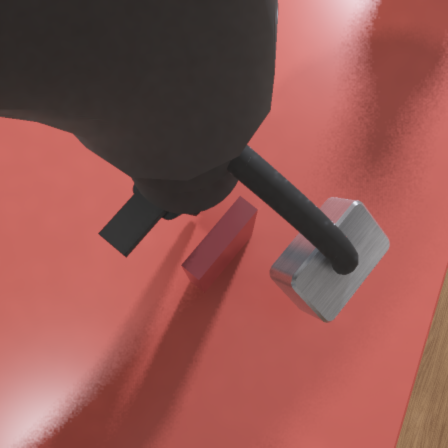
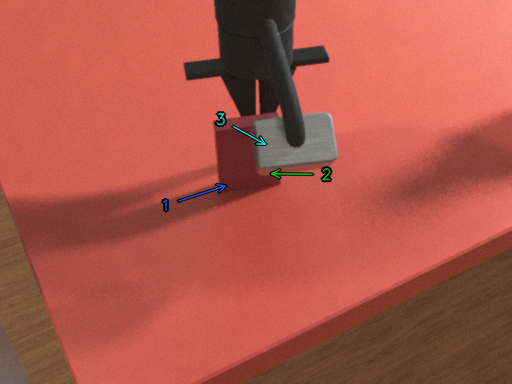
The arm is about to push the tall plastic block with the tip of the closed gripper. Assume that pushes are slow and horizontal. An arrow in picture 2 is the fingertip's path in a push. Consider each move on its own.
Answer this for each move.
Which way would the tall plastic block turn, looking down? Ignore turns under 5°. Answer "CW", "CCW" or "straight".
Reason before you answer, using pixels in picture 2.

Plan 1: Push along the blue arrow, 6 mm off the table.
Center of mass: (248, 154)
Path: (178, 200) to (225, 186)
The line of the push goes through the center of mass.
That leaves almost no lever to turn it.
Answer: straight

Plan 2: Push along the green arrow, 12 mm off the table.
Center of mass: (248, 154)
Path: (312, 174) to (271, 173)
The line of the push goes through the center of mass.
That leaves almost no lever to turn it.
Answer: straight
